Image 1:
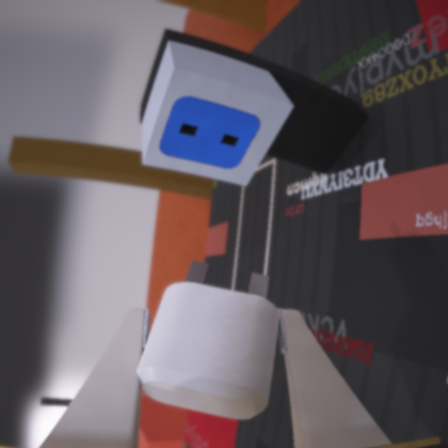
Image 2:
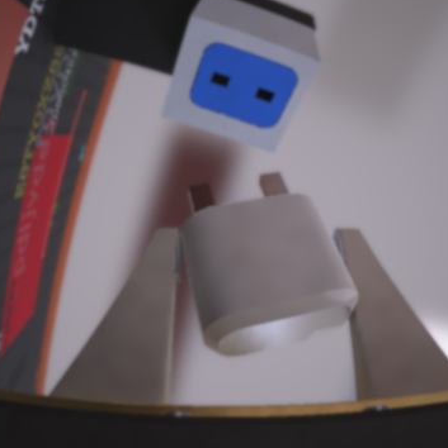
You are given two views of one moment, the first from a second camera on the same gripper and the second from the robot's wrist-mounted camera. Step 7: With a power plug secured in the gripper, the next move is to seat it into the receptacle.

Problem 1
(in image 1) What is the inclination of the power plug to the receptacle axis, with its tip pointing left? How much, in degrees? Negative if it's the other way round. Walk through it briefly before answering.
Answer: Tip at (229, 270)
50 mm back along its center line: (199, 398)
If it were straight, that would be at (254, 406)
The difference has a component of 50.9 px left
At about 3.39 px/mm, that's 50.9 / 3.39 = 15.0 mm
Its rear end leans asin(15.0 / 50) = 17° that way, so its tip points right
Final answer: -17
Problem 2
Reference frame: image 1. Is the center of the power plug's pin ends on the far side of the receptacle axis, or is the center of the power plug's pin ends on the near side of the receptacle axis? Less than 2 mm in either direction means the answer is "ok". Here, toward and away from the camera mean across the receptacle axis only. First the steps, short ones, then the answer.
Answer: Image 1: tip at (229, 270), receptacle at (209, 135)
Image 2: tip at (234, 181), receptacle at (242, 87)
Let g be the gap along the axis, d the offset away from image 1's camera, and s the offset to the right in image 1
s ≈ -4.9 mm
In image 1 it looks 48.3 mm out along the axis: 0.54 g + 0.84 d + 0.02 s = 48.3
In image 2 it looks 28.7 mm out along the axis: 0.46 g - 0.83 d + 0.31 s = 28.7
Solving: g = 78.5 mm, d = 7.1 mm
Final answer: far side
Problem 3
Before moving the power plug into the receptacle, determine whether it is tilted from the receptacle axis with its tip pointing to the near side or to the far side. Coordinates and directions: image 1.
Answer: far side
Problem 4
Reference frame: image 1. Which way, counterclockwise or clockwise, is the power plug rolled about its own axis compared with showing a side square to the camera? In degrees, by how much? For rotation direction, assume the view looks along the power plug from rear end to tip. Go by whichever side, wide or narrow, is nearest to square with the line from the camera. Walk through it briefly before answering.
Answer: Across its tip, its midline runs from (192, 263) to (268, 278)
Square to the camera, that would run from (192, 262) to (267, 279)
So it's rolled about 2° counterclockwise
Final answer: 2° counterclockwise
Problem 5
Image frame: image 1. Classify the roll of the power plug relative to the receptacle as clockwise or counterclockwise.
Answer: counterclockwise
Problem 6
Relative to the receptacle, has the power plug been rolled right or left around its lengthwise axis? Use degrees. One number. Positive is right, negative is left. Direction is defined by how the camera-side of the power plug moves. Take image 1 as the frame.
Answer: -18
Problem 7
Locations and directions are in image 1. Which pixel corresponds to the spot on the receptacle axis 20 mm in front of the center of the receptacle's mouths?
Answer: (215, 157)
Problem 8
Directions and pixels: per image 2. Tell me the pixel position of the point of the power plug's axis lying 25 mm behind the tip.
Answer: (256, 246)
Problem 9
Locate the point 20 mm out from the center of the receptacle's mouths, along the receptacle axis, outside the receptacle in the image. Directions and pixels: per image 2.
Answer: (239, 108)
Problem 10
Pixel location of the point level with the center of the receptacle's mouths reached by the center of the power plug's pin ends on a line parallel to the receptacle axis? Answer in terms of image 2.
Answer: (249, 71)
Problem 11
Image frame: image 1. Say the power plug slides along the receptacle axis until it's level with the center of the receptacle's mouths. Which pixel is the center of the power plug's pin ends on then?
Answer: (203, 148)
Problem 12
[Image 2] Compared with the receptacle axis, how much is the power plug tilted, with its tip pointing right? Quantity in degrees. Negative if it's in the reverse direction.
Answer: -20
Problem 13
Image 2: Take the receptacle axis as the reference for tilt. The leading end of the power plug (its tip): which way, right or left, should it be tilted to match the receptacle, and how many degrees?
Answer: Right, 20°
